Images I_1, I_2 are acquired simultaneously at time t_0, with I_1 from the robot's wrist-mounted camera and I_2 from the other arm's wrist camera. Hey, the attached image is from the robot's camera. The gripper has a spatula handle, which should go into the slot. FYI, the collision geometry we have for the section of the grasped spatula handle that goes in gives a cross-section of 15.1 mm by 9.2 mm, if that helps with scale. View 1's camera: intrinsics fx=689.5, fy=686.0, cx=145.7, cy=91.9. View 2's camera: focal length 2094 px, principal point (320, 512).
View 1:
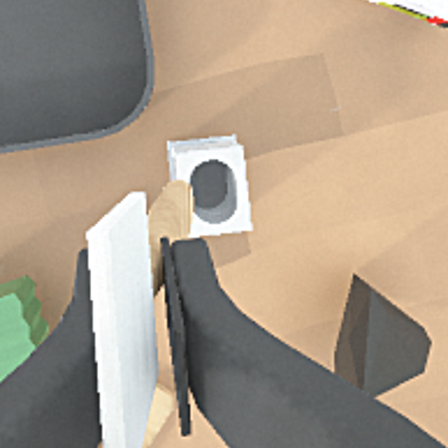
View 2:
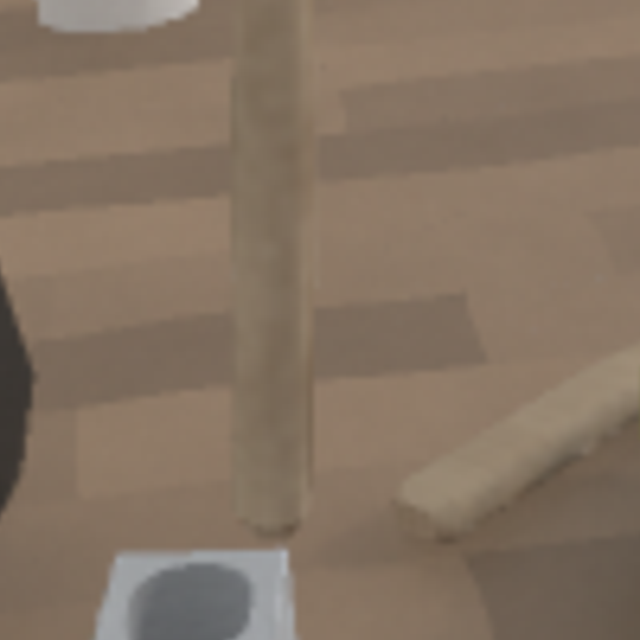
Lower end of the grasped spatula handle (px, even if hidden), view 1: (179, 201)
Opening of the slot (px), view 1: (213, 191)
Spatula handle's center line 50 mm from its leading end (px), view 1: (169, 225)
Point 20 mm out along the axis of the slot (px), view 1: (219, 199)
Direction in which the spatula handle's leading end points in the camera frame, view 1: [0.10, 0.03, 0.99]
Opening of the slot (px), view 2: (188, 608)
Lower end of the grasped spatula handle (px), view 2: (274, 523)
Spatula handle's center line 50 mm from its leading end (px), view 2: (274, 146)
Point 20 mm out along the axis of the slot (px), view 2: (171, 471)
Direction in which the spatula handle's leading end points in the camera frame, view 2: [-0.01, 0.86, 0.51]
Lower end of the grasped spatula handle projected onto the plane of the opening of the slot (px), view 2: (282, 603)
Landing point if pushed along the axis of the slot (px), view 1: (178, 196)
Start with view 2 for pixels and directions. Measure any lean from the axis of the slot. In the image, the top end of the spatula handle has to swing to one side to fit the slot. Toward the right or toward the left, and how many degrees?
Toward the left, 5°
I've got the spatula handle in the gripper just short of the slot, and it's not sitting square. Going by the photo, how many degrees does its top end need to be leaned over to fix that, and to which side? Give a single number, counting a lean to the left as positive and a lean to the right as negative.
5°
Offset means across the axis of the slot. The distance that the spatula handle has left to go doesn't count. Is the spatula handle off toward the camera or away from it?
toward
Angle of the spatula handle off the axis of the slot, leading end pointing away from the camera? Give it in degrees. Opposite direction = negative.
+2
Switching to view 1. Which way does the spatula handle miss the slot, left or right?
left
